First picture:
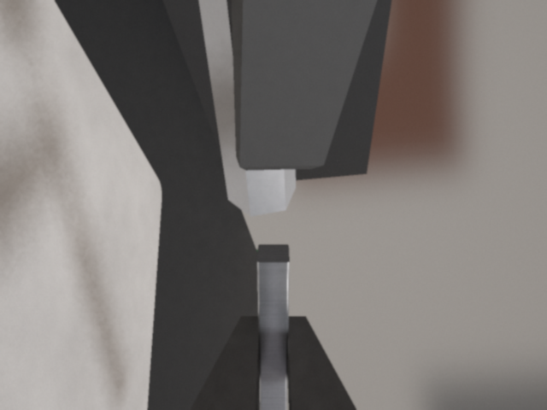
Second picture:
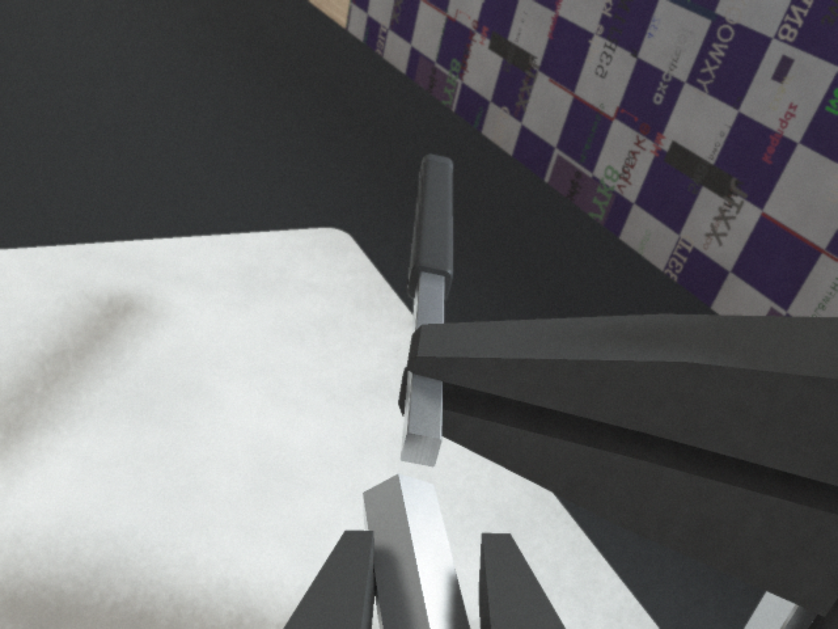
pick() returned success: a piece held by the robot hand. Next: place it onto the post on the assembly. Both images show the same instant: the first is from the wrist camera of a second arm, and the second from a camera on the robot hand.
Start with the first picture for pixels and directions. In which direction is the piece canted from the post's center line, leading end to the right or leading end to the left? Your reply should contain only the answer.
right
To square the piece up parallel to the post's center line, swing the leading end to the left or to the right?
left
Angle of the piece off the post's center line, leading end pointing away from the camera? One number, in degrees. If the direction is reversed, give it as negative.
13
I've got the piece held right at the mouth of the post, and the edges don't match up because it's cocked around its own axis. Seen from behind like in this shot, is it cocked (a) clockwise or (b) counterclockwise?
b
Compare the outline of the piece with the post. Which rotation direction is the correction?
Clockwise
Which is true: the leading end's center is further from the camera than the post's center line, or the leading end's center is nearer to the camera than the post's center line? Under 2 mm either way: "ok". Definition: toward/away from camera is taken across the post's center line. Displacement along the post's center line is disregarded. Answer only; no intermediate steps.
further
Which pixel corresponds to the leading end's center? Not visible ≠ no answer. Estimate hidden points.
(262, 194)
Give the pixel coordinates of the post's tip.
(273, 253)
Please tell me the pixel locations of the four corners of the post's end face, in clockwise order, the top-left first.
(258, 244), (288, 244), (289, 262), (257, 262)
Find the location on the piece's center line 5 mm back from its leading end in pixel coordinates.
(260, 174)
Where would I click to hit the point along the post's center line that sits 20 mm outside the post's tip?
(273, 162)
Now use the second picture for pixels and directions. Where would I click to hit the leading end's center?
(398, 501)
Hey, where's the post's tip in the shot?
(420, 450)
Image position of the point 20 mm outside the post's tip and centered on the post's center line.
(416, 531)
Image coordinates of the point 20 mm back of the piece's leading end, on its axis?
(418, 605)
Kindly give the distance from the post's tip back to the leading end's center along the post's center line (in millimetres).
11.7 mm
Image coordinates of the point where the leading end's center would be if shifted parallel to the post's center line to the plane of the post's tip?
(402, 456)
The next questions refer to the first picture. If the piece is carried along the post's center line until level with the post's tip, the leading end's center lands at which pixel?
(263, 244)
